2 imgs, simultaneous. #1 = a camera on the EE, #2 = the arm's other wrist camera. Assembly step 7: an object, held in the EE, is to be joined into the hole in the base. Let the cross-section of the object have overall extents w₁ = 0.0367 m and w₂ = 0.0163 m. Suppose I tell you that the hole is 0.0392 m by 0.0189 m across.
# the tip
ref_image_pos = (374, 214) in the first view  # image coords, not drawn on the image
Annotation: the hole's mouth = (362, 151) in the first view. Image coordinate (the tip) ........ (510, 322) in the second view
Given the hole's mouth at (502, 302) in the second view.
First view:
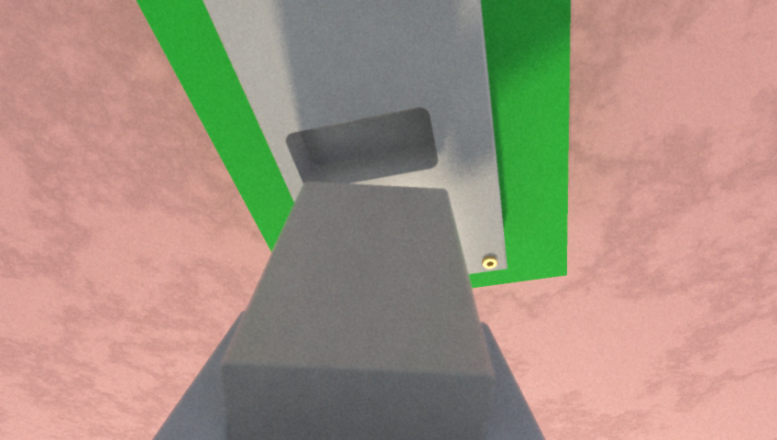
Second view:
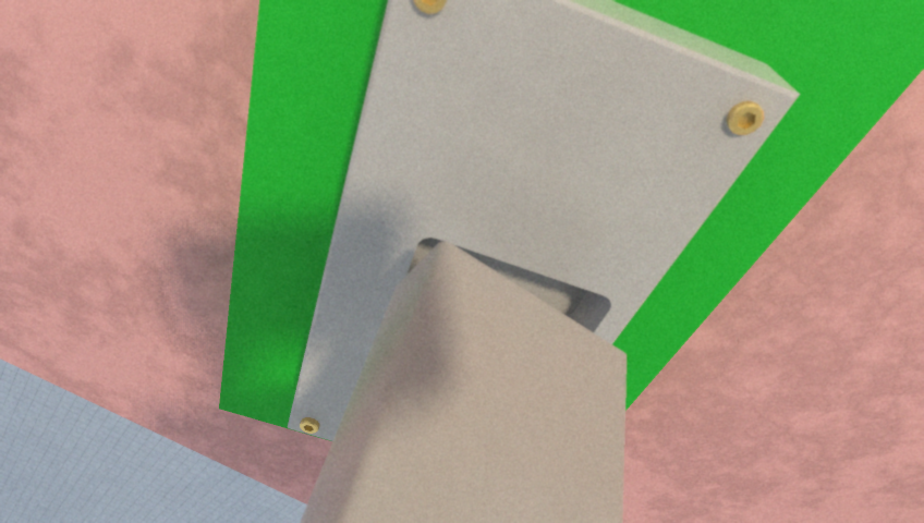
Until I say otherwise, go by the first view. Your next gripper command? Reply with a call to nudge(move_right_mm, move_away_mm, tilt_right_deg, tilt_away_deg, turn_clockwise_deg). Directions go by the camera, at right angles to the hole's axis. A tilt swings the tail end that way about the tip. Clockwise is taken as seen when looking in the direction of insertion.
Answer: nudge(-4.8, -8.6, 1, 12, -16)
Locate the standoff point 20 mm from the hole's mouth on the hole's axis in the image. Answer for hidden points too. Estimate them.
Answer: (356, 194)
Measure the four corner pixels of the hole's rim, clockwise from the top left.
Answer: (282, 134), (427, 105), (439, 167), (306, 191)
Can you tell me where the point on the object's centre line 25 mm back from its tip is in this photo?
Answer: (369, 267)
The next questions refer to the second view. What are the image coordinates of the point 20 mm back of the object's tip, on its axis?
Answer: (487, 435)
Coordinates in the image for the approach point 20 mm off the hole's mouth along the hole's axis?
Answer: (497, 380)
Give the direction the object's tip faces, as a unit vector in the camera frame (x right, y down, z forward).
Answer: [0.22, -0.71, 0.67]
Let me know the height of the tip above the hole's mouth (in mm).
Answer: 15.8
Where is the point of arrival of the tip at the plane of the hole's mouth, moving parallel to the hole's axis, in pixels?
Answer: (513, 263)
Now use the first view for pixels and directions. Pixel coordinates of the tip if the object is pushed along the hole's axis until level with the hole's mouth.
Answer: (377, 179)
